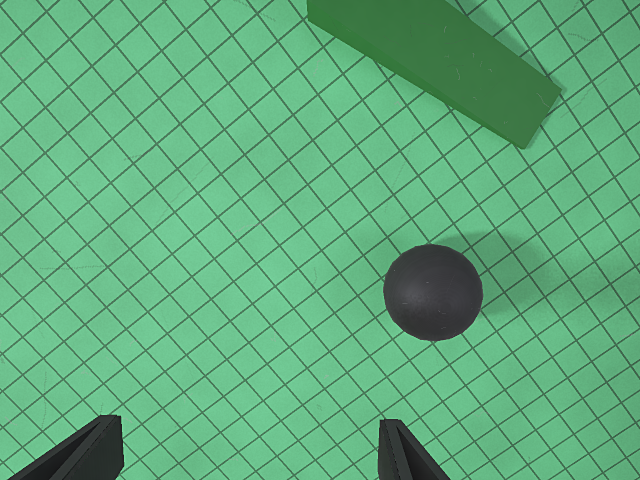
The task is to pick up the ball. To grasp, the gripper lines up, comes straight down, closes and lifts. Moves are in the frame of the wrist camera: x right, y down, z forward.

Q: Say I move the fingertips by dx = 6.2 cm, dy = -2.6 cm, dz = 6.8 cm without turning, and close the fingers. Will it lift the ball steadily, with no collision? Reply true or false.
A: true

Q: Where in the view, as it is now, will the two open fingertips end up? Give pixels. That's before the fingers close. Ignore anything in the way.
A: (357, 294) and (507, 297)

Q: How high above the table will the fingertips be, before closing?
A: 2.3 cm

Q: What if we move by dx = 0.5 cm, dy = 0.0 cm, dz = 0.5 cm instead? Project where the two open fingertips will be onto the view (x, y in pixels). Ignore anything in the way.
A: (153, 430) and (395, 433)

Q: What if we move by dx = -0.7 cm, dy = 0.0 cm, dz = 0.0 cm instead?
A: (92, 440) and (347, 444)

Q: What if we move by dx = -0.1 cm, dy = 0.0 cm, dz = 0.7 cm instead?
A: (133, 427) and (372, 431)

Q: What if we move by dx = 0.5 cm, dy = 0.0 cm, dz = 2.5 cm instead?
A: (181, 399) and (383, 402)
